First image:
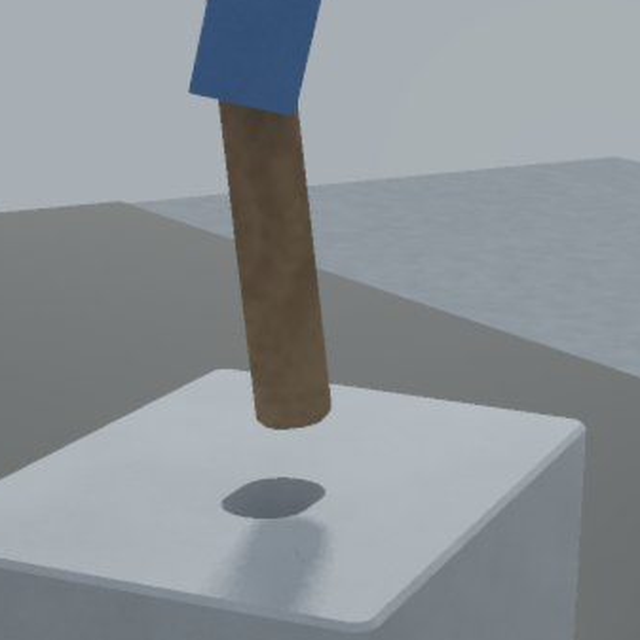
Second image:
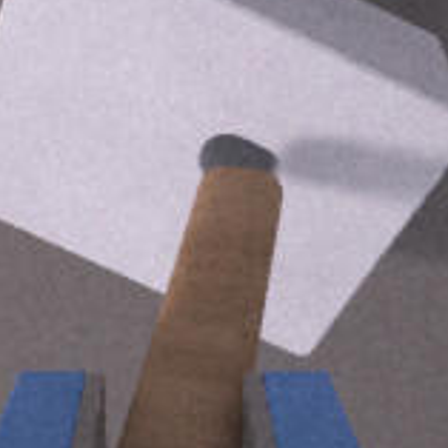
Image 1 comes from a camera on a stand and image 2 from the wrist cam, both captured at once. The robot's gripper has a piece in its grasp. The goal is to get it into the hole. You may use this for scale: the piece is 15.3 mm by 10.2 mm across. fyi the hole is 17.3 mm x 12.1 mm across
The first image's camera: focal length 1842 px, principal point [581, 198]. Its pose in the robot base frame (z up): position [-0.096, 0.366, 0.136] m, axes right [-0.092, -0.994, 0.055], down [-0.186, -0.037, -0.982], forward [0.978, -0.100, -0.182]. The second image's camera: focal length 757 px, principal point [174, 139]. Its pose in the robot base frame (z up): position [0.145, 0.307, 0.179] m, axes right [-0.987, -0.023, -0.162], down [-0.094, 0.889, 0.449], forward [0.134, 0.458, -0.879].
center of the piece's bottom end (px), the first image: [295, 416]
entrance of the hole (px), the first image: [274, 497]
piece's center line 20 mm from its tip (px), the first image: [278, 274]
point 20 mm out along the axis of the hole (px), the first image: [277, 359]
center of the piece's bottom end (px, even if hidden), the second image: [242, 186]
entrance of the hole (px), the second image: [240, 166]
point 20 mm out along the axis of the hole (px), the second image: [230, 220]
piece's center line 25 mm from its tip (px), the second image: [218, 283]
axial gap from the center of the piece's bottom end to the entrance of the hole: 12.2 mm
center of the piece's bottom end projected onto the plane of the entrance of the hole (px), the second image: [247, 155]
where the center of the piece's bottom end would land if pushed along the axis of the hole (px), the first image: [292, 501]

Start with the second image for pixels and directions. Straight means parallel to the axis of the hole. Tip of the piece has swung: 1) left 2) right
2

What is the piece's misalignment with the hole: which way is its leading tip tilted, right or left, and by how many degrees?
Right, 2.5 degrees

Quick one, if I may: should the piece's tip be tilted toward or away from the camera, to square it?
Away

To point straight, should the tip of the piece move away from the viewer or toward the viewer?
away

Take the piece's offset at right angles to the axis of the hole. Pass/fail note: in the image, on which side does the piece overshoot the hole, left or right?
Right

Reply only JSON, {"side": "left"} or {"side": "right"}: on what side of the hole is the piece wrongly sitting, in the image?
{"side": "right"}

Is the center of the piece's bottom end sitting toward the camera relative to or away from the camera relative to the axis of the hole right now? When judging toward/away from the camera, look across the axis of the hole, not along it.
toward

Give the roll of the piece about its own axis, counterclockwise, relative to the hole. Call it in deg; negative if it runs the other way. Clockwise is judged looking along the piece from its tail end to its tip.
+24.5
